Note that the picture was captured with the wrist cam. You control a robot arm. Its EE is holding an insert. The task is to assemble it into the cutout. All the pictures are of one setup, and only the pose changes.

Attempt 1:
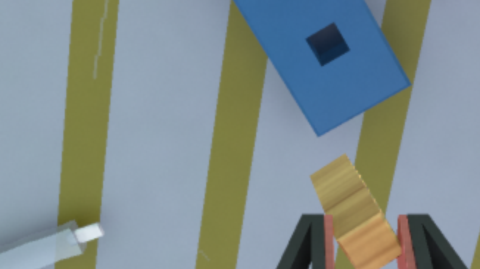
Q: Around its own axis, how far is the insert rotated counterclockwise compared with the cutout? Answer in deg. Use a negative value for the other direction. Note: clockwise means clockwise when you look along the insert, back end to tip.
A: 1.6
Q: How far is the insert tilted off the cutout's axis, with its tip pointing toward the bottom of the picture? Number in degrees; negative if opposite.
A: 3.2
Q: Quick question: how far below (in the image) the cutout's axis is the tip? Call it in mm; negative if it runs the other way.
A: 10.6
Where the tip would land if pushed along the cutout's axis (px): (319, 83)

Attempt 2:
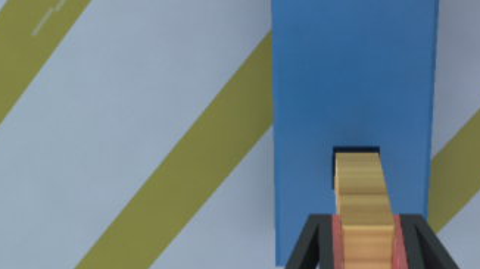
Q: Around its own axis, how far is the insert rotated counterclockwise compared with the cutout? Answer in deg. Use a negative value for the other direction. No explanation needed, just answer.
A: 0.0
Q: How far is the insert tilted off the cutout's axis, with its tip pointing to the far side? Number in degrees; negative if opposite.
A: 0.0
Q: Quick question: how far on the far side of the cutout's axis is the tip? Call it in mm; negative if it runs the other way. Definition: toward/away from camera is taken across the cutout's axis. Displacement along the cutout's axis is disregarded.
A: 0.0
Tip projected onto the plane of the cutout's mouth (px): (355, 168)

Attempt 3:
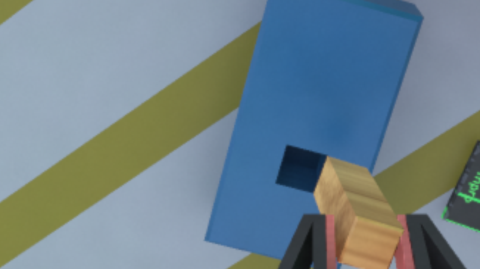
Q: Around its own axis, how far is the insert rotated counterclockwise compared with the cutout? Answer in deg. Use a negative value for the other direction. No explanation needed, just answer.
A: -4.1
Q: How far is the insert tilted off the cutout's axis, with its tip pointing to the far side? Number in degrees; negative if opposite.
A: 3.9
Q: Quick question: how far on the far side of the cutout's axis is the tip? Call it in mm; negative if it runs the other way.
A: -2.6
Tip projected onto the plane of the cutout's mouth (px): (337, 156)

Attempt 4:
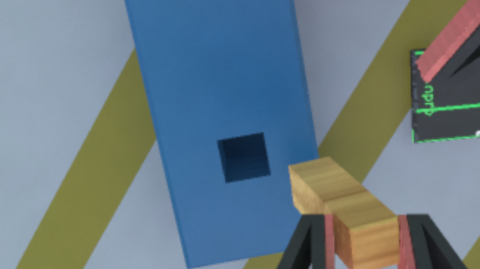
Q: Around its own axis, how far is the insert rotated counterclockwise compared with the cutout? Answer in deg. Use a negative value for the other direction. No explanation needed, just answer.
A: -2.3
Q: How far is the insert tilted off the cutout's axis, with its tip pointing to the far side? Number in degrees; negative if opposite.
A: 0.2
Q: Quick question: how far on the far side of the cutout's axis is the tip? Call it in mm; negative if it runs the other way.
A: 4.1
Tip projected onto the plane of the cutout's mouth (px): (307, 168)

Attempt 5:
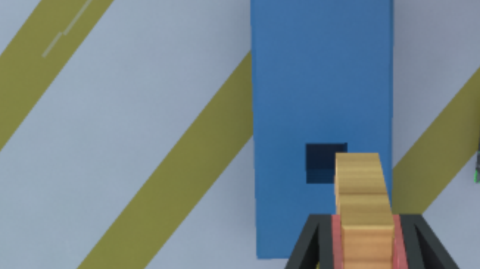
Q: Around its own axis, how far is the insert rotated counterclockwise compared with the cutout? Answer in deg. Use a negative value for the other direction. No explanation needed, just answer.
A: -0.5
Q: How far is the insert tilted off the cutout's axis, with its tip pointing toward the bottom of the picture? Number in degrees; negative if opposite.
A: -8.3
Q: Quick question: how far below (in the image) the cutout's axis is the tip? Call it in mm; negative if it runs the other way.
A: -3.4
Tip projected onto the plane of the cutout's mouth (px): (349, 147)

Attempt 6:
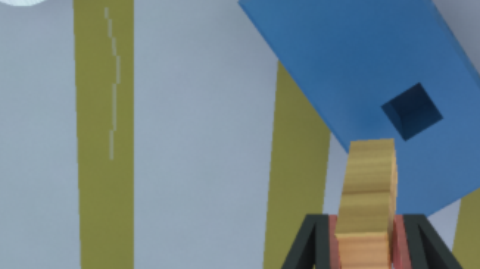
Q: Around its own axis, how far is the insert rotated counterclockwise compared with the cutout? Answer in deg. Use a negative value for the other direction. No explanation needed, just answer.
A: -27.3
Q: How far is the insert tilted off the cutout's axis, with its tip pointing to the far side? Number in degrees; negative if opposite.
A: -4.0
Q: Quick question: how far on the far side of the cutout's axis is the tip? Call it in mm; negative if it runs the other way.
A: 3.9
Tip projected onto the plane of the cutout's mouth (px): (372, 137)

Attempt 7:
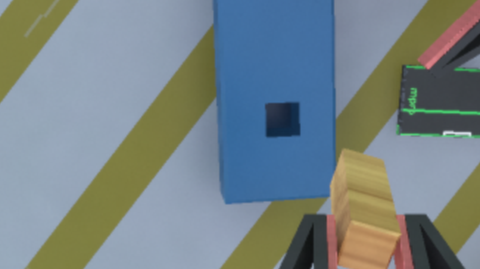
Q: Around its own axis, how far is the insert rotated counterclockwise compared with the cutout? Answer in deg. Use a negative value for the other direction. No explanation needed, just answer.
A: -17.2
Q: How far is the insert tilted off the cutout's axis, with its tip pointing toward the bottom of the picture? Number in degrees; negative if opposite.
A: -9.1
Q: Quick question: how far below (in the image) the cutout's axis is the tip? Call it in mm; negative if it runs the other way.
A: 0.5
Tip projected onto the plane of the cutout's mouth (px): (298, 121)

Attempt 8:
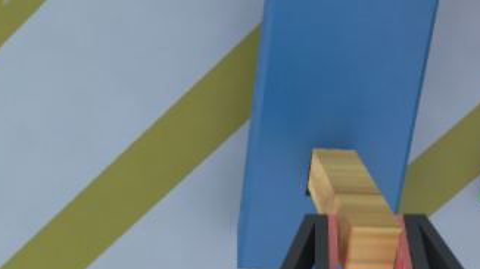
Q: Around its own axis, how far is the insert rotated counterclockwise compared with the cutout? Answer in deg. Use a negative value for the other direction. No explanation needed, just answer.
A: 0.5
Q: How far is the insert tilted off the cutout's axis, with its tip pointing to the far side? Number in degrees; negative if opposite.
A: -2.6
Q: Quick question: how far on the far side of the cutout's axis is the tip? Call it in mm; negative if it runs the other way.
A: -2.0
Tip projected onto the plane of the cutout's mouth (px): (330, 166)
